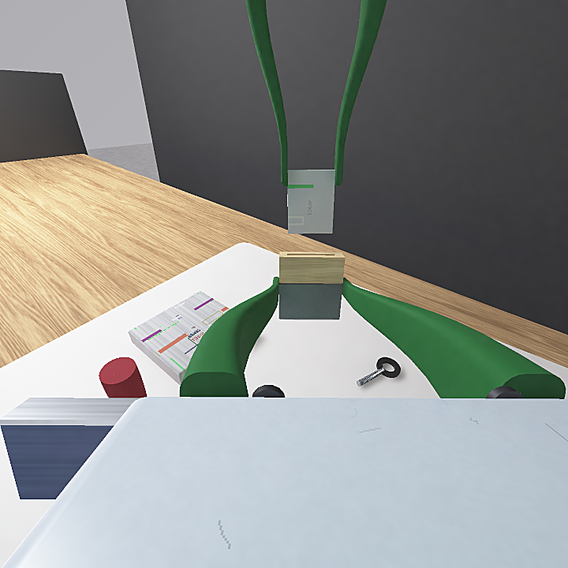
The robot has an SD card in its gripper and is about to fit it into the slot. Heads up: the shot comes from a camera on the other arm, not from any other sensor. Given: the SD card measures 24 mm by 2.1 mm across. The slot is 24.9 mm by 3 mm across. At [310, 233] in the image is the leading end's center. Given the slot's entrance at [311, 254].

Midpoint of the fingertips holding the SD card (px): [311, 185]
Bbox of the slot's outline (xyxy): [287, 253, 335, 255]
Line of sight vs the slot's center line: 76 deg
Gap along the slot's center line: 9 mm
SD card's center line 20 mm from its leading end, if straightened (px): [311, 194]
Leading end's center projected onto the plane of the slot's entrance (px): [309, 249]

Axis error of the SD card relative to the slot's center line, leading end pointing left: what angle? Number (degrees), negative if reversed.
-1

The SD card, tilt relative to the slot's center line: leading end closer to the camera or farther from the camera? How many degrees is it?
1 deg closer

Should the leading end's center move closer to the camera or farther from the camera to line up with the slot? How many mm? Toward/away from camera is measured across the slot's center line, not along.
12 mm closer
